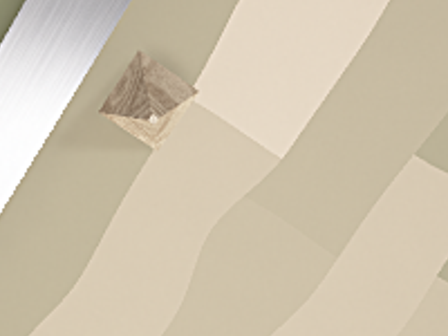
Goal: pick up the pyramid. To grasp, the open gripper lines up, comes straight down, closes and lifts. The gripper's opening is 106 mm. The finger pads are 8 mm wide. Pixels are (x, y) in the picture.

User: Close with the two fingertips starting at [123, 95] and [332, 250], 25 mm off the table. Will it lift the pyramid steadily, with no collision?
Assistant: Yes
